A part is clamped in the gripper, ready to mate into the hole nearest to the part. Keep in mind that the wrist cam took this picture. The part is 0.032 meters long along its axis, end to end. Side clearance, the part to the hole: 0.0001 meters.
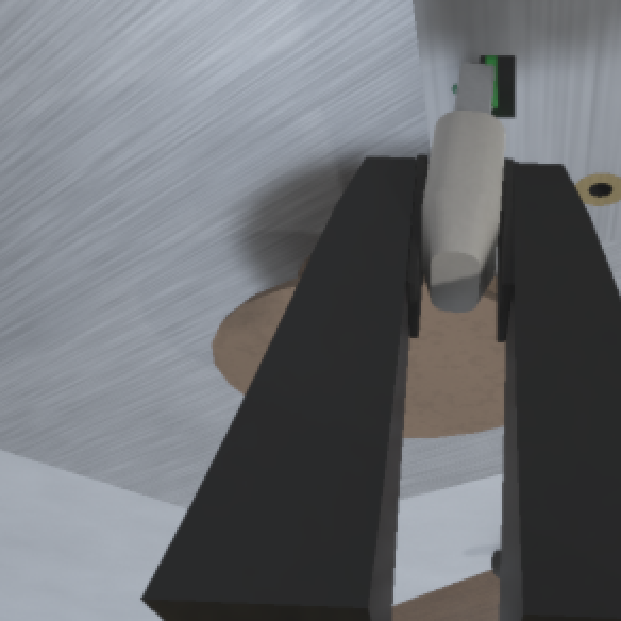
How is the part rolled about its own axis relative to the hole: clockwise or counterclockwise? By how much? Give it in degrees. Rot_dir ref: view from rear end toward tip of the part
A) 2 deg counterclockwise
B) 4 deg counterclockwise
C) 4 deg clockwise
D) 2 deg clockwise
C

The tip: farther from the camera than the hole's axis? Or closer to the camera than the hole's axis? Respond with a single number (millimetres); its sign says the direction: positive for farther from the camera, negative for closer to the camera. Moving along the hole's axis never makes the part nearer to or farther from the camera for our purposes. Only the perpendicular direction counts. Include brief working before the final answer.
Tip at (475, 98), hole at (498, 88)
Gap along the axis ≈ 1.1 mm
Pushed straight in, it lands at (475, 92)
Its miss has a component of 5.0 px farther from the camera
Scale that way ≈ 5.1 px/mm
Offset = 5.0 / 5.1 = 1.0 mm
Answer: +1.0

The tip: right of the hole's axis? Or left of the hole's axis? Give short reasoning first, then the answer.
Tip at (475, 98), hole at (498, 88)
Gap along the axis ≈ 1.1 mm
Pushed straight in, it lands at (475, 92)
Its miss has a component of 22.2 px left
Scale that way ≈ 7.47 px/mm
Offset = 22.2 / 7.47 = 3.0 mm
Answer: left

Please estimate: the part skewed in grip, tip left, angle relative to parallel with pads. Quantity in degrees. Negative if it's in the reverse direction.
-3

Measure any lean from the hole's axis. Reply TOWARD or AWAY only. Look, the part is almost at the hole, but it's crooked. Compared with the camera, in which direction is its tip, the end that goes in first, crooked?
AWAY

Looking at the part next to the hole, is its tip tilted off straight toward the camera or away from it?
Its tip is tilted off away from the camera.
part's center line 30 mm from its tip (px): (456, 269)
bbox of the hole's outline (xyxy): [479, 55, 516, 118]
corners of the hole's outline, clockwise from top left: (479, 55), (516, 55), (516, 118), (481, 118)
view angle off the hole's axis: 47 deg
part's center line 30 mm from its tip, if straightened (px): (468, 294)
